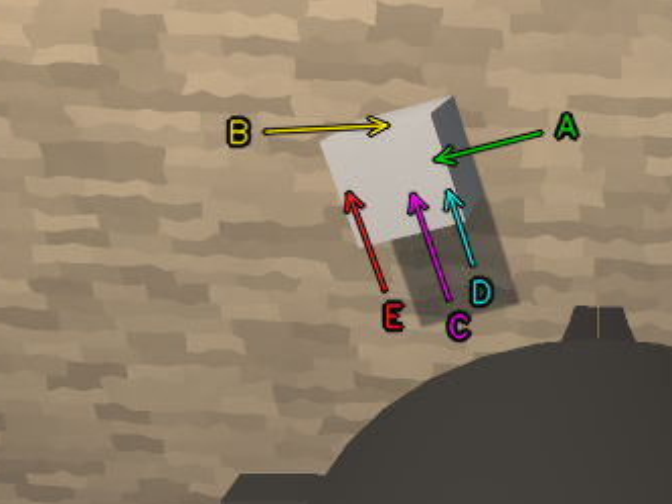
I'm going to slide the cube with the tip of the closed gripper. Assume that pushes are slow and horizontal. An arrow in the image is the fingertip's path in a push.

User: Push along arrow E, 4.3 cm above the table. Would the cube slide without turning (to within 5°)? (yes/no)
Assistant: no
